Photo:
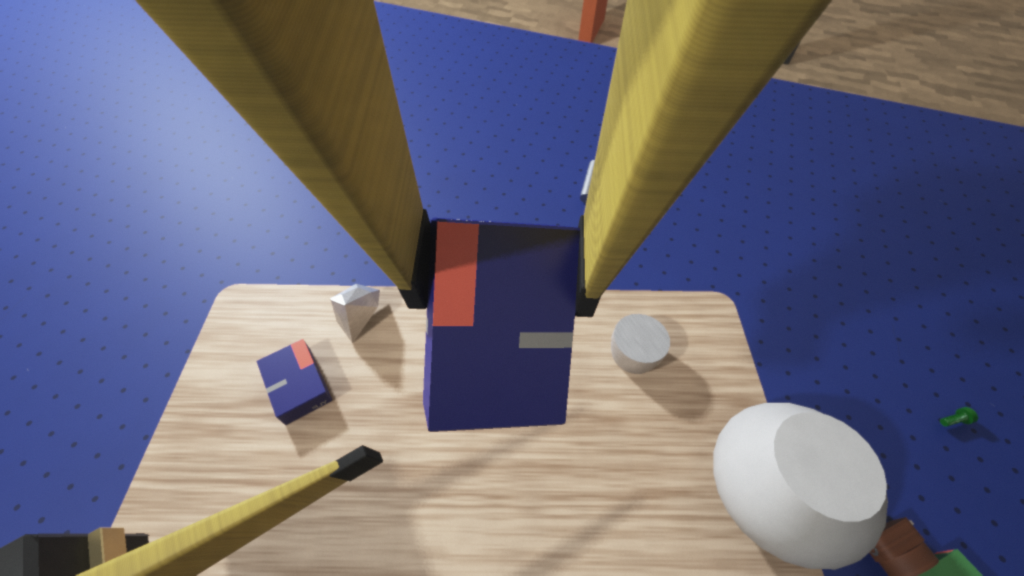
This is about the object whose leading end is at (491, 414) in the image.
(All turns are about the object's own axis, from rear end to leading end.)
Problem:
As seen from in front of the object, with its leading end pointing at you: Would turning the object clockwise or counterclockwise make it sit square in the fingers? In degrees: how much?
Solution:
counterclockwise, 16.9°
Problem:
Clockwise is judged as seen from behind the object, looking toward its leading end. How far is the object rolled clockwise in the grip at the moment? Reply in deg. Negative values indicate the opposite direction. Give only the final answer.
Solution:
-16.9
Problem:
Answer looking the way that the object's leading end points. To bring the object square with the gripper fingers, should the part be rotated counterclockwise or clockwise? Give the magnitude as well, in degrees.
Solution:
clockwise, 16.9°
